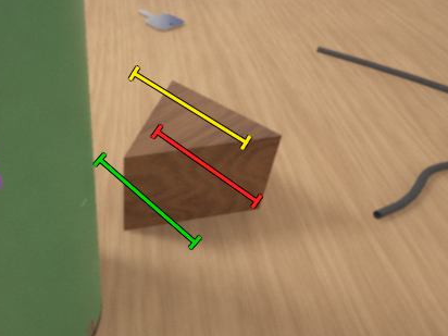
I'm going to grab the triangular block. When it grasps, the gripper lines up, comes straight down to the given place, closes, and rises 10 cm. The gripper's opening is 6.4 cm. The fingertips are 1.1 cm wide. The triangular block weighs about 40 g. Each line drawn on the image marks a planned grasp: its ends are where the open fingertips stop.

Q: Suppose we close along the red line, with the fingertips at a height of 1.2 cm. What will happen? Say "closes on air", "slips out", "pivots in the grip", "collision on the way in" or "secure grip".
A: secure grip
